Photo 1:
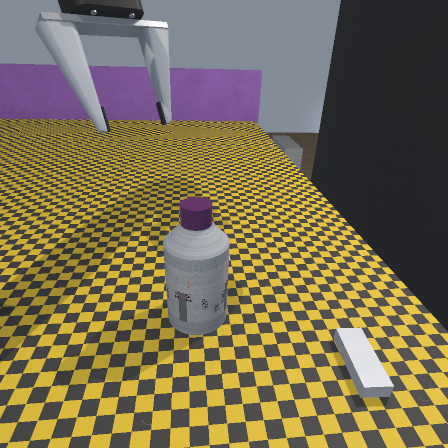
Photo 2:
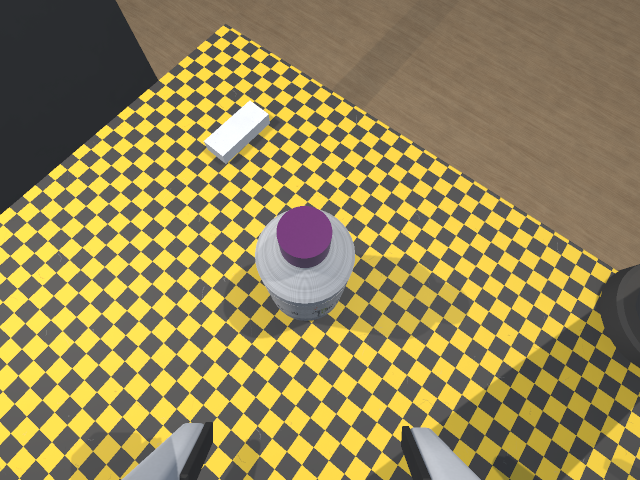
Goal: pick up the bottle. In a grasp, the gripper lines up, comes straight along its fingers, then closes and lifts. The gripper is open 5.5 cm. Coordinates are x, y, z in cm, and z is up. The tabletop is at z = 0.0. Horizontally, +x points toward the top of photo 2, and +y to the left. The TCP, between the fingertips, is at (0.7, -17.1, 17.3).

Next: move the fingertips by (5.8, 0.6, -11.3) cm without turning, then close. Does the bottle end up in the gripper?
No.

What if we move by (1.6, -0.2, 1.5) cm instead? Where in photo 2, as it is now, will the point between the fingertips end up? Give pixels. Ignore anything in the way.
(317, 378)

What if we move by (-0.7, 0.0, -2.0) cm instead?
(307, 446)

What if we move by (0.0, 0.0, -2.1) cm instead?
(307, 422)

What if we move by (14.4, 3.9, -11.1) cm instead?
(256, 179)
